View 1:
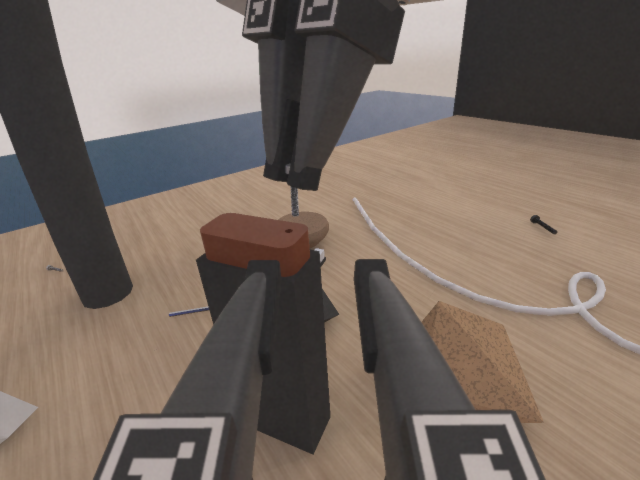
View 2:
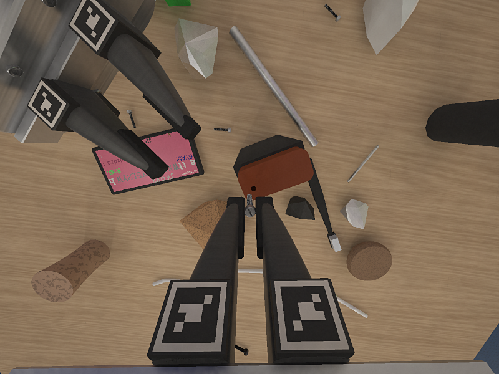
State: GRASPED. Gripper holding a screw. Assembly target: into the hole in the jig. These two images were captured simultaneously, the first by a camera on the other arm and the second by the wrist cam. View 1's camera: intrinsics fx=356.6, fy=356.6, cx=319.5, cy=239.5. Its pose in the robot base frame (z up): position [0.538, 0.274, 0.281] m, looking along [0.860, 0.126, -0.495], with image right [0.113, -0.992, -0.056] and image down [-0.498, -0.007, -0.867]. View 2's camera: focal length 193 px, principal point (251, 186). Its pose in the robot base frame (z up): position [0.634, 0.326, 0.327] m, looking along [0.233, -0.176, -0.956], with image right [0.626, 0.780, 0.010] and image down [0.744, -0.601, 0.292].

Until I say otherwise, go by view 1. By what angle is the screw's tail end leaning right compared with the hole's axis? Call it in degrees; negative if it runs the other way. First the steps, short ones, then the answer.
Leading end at (295, 215)
10 mm back along its center line: (294, 191)
If it were straight, that would be at (293, 191)
The difference has a component of 1.2 px right
At about 2.6 px/mm, that's 1.2 / 2.6 = 0.5 mm
Its tail end leans asin(0.5 / 10) = 3° that way, so its leading end points left
Final answer: 3
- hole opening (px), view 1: (288, 230)
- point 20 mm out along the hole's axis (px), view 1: (283, 184)
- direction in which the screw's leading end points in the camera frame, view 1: [0.02, 0.90, 0.44]
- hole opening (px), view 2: (253, 188)
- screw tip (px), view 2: (249, 195)
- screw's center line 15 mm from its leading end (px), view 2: (249, 207)
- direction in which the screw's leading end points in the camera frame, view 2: [-0.03, -0.36, 0.93]
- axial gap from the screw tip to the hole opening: 7.0 mm
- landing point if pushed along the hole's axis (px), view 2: (249, 192)
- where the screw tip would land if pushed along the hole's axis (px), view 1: (297, 230)

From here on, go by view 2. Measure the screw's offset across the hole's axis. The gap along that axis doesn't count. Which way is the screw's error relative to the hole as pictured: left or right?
Left

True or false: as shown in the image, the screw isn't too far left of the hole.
False
